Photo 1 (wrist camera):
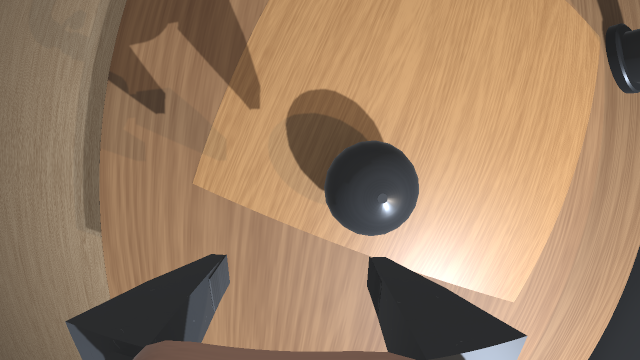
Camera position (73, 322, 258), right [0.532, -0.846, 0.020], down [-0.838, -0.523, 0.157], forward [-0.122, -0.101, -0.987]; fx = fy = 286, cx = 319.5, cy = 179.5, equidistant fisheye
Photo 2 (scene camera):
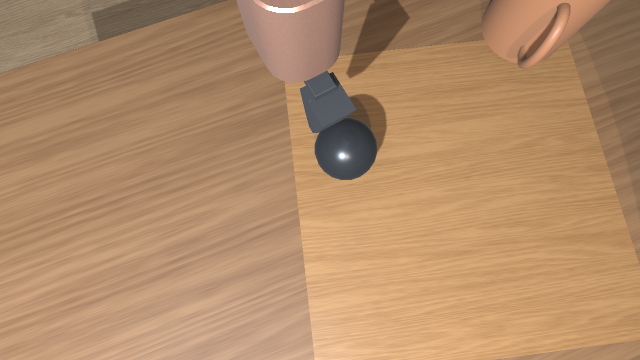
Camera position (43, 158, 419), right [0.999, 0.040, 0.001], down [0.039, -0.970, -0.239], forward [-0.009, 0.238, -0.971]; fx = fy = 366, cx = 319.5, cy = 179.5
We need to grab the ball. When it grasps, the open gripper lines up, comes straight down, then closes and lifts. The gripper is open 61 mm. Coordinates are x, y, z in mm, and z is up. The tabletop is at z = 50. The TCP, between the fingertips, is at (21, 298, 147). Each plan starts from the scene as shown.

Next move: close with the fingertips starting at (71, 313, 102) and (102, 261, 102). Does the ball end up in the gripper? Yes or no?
No

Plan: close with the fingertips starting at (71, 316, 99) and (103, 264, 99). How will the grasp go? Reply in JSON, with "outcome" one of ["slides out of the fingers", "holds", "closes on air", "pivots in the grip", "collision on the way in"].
{"outcome": "slides out of the fingers"}

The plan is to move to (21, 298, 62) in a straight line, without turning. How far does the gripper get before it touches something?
About 45 mm

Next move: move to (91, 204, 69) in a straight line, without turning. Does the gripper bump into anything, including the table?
Yes
